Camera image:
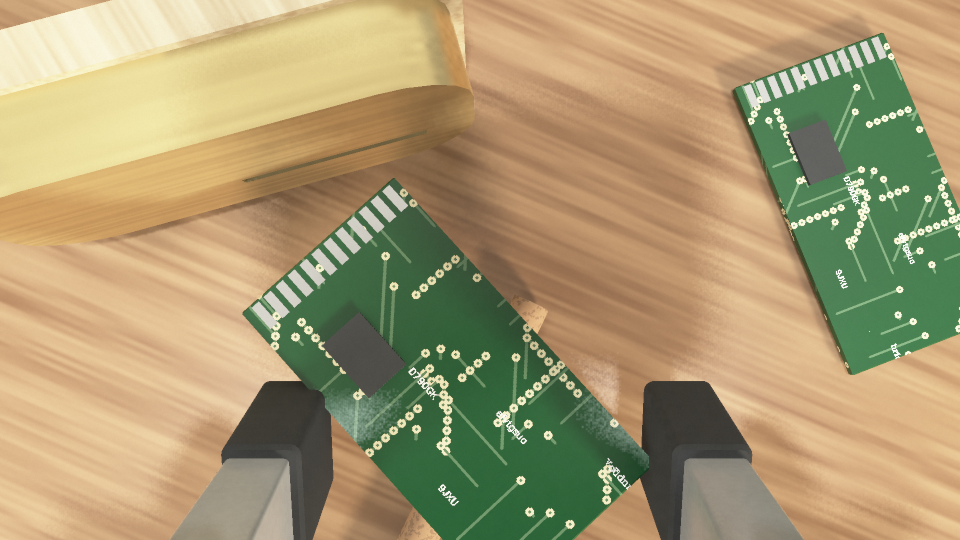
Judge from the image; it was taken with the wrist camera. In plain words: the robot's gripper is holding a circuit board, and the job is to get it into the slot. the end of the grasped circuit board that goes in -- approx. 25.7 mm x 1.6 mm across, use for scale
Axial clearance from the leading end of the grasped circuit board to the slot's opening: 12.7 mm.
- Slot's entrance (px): (335, 156)
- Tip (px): (318, 245)
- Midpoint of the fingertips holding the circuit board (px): (486, 432)
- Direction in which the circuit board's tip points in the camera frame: [-0.67, -0.74, 0.06]
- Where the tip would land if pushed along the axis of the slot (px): (293, 150)
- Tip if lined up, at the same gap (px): (359, 244)

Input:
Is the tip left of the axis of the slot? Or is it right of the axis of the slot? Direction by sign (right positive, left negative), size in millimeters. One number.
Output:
-5

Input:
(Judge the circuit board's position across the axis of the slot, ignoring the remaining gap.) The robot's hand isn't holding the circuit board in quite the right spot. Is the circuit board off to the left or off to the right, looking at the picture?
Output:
It's off to the left.

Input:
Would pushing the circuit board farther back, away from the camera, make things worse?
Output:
No

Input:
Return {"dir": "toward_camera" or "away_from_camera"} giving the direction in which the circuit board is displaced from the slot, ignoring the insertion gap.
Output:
{"dir": "toward_camera"}

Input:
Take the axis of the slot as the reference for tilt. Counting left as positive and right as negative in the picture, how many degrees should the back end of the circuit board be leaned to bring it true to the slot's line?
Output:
26°

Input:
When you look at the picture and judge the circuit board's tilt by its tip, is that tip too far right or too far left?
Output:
The tip is too far left.
